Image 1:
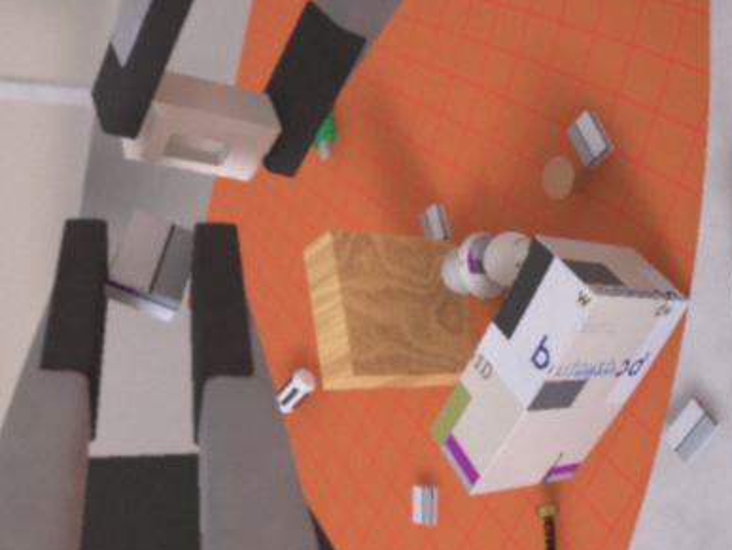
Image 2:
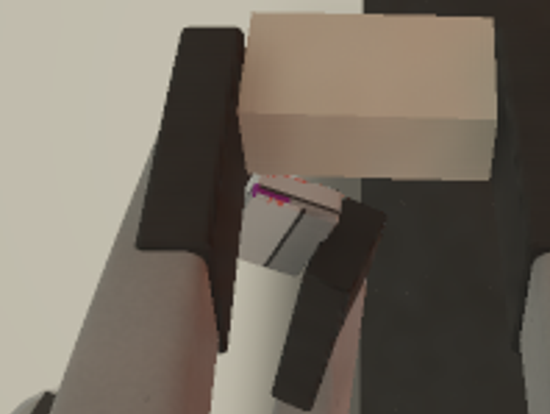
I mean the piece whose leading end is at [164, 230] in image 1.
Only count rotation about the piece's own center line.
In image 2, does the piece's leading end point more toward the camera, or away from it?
toward
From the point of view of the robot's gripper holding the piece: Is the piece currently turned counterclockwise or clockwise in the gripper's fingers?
clockwise
